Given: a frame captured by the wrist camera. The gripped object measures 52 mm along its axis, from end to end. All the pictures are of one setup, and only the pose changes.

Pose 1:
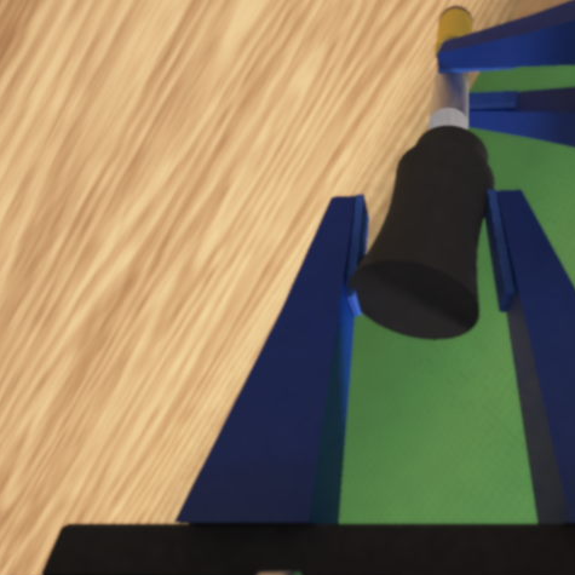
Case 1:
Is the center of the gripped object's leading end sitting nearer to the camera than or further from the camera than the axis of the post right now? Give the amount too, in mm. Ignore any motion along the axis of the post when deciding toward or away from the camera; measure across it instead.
nearer, 4 mm
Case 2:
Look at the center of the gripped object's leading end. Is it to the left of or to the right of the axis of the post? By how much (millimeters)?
right, 1 mm
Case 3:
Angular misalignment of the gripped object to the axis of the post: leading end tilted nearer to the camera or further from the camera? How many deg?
further, 1°

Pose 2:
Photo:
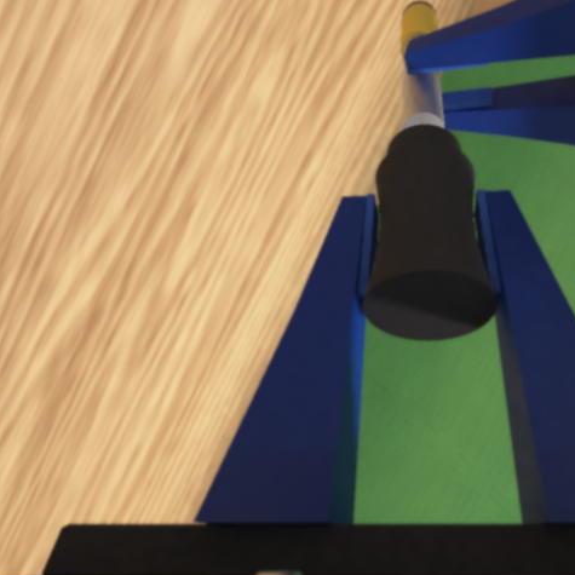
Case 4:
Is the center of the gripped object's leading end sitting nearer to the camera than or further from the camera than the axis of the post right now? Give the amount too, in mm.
0 mm
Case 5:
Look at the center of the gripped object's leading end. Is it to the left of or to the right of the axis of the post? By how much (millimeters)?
0 mm
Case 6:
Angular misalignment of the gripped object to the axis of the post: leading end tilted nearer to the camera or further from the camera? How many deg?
0°

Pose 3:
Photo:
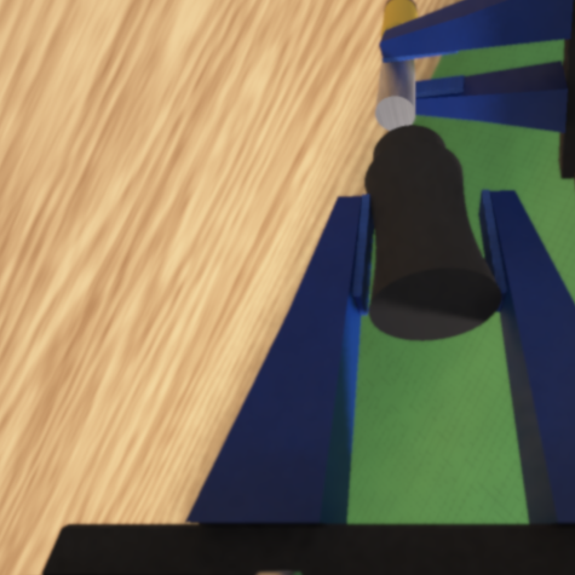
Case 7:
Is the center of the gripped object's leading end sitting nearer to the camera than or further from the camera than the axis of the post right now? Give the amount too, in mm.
nearer, 1 mm
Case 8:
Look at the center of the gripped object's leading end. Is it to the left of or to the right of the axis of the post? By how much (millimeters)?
right, 5 mm
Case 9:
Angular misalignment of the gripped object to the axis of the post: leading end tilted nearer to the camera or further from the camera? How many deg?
further, 1°
